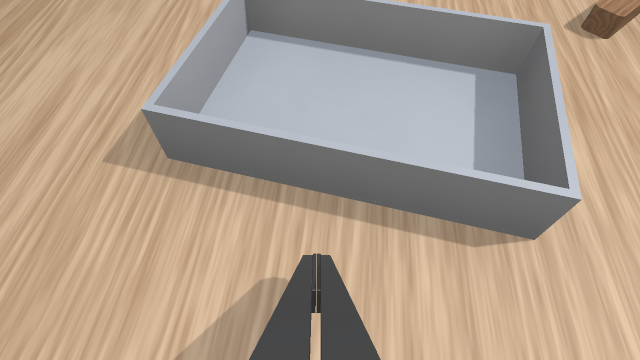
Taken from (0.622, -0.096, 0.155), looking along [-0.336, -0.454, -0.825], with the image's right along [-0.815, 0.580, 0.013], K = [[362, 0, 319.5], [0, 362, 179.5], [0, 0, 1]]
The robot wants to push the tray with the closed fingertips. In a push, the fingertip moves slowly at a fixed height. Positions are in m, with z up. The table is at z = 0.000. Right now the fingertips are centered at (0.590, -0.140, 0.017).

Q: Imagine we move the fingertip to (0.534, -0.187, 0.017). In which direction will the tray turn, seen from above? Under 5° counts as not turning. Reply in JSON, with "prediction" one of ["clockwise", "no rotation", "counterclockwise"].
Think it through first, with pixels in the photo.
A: The push goes from (316, 263) to (353, 130).
In the photo, it goes mostly up.
The center of mass is at (363, 98). Projected to the push's height, it's at (364, 90).
The push's line passes through the center of mass.
Pushing up, through the center of mass, slides it with almost no turn.
Answer: {"prediction": "no rotation"}

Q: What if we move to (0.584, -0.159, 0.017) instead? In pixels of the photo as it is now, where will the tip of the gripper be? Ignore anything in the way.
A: (303, 221)

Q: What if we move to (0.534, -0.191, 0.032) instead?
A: (352, 104)
